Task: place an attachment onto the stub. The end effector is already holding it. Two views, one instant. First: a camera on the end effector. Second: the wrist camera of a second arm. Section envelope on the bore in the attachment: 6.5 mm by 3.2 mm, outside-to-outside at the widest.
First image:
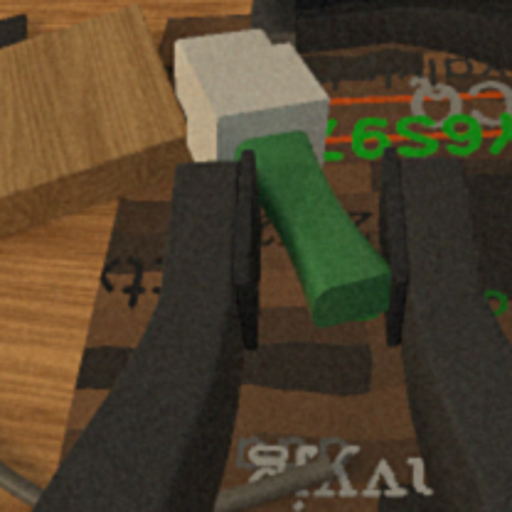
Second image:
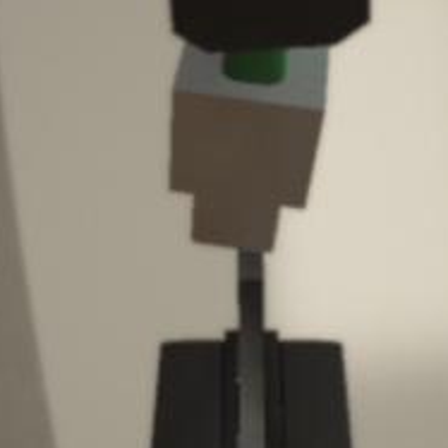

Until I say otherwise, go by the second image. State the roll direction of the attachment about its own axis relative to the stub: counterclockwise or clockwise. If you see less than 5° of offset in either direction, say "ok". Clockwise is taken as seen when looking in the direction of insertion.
Clockwise
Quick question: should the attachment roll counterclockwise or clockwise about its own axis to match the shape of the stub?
Counterclockwise
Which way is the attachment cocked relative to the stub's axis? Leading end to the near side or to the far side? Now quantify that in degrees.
Far side, 21.3°
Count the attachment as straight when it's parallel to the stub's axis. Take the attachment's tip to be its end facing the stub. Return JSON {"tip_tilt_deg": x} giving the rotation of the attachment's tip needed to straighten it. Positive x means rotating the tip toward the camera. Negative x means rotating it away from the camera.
{"tip_tilt_deg": 21.3}
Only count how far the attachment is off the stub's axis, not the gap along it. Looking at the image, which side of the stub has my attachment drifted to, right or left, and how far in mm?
Left, 1.2 mm
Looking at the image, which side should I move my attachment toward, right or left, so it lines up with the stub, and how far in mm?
Right, 1.2 mm
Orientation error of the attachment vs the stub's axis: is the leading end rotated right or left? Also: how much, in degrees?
Left, 5.1°
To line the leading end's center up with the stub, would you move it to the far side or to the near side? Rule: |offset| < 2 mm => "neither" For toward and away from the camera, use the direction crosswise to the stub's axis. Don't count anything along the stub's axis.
Near side
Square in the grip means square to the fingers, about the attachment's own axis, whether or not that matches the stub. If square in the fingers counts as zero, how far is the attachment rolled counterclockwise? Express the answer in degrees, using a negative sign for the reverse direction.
-5.7
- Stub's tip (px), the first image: (272, 41)
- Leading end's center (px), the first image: (218, 61)
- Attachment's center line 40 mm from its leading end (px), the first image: (338, 269)
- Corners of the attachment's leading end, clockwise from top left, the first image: (174, 39), (262, 27), (259, 82), (175, 95)
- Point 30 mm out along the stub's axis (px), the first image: (266, 212)
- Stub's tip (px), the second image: (250, 262)
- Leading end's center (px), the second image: (238, 206)
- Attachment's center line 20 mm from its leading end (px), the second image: (255, 58)
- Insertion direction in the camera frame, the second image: [0.00, 0.87, 0.50]
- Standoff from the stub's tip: 2.6 mm
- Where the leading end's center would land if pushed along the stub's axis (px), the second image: (238, 228)
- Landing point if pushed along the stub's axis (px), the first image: (219, 49)
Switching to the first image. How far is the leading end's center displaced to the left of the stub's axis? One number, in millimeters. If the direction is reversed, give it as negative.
6.9
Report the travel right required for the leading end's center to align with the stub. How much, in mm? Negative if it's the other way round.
6.9
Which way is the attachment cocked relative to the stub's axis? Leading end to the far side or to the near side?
Far side
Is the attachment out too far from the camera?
Yes
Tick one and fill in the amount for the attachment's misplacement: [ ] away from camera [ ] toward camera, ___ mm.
Away from camera, 2.0 mm
